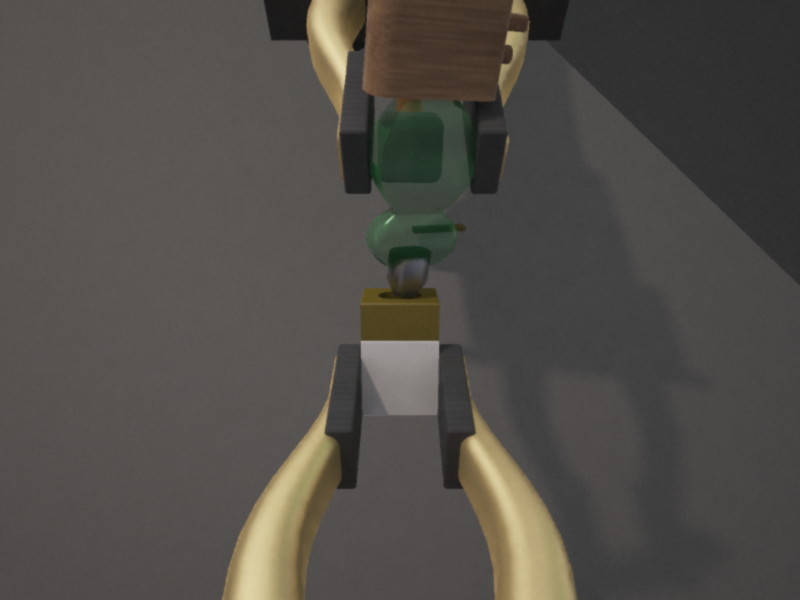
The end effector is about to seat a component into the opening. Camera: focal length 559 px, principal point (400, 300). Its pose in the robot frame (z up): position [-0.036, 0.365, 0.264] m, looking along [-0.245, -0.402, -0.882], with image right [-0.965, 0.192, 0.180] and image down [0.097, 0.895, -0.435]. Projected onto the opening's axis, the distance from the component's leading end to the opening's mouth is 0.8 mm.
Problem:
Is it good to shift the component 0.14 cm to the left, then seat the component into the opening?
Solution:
Not yet. Tilt the component's rear end 6° to the left and 16° away from the viewer, pivoting on its tip. Twist it 20° clockwise, as seen from its rear end. Then make that move, and guide it straight in.
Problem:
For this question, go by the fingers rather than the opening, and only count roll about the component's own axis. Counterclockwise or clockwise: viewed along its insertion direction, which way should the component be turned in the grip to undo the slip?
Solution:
It should be turned clockwise in the grip.
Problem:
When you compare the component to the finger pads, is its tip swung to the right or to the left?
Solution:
Left
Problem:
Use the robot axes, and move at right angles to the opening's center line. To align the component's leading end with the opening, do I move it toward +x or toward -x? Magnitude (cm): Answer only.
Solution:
0.14 cm +x
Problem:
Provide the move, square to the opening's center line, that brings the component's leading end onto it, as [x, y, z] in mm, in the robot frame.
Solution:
[1.4, -0.3, -0.3]
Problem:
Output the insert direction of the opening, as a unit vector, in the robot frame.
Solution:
[0.03, 0.76, -0.65]
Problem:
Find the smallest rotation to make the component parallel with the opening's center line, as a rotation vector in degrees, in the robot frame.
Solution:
[17, 1, 2]
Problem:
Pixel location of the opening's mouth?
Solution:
(400, 295)
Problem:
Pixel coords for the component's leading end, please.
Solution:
(405, 292)
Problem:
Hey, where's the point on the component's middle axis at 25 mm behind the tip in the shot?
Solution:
(416, 204)
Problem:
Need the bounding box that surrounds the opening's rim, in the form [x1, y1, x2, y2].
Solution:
[378, 291, 421, 298]
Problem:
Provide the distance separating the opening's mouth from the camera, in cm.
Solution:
15.0 cm
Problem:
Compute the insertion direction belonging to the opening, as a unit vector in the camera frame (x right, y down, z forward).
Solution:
[0.00, 0.96, 0.27]
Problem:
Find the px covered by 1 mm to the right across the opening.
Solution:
3.7
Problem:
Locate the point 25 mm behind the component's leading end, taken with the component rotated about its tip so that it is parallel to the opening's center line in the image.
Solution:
(405, 197)
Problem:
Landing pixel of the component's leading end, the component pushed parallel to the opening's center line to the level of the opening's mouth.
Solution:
(405, 295)
